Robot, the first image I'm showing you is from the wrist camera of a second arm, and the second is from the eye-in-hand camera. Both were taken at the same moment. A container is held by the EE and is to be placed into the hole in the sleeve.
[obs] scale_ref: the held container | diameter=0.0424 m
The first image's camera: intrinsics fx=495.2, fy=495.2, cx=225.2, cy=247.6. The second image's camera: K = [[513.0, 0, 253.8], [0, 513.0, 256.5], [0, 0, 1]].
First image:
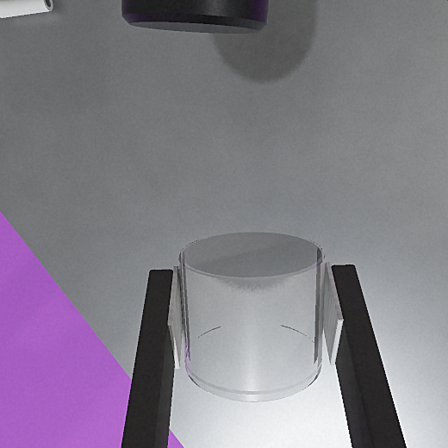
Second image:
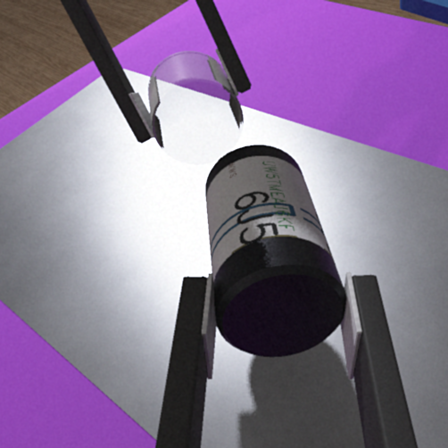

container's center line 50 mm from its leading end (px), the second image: x=271, y=263
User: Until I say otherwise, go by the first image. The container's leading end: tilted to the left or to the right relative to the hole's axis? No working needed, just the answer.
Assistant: left
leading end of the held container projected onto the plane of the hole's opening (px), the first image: x=205, y=250
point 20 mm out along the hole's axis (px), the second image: x=203, y=142
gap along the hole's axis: 69.4 mm
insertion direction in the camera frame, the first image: [0.03, 0.95, 0.31]
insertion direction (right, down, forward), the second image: [-0.21, -0.64, 0.74]
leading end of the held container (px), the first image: x=194, y=28
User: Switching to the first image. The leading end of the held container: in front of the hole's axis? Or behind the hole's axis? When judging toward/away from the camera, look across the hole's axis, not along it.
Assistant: behind
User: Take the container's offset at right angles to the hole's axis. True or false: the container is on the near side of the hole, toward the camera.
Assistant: False
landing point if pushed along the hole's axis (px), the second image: x=226, y=115
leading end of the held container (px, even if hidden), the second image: x=254, y=186
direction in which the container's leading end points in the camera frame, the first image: [-0.05, 0.94, 0.34]
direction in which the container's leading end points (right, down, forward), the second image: [-0.12, -0.65, 0.75]
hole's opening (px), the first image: x=251, y=251
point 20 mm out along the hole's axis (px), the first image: x=250, y=192
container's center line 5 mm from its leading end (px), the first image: x=195, y=9
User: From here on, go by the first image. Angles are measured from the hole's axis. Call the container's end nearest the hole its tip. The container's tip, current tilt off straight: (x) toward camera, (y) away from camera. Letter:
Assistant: y
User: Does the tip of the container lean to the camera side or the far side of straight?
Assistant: It leans to the far side, by 2.0°.
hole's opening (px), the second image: x=198, y=124
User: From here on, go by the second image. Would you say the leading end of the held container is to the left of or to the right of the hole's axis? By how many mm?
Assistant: right, 15.6 mm
